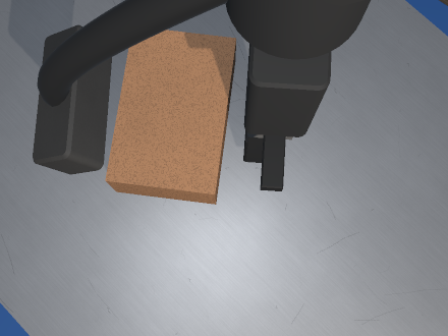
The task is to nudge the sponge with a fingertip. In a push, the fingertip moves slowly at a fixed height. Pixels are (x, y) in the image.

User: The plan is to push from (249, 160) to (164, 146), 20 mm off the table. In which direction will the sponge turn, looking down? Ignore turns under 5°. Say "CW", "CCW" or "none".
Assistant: CW
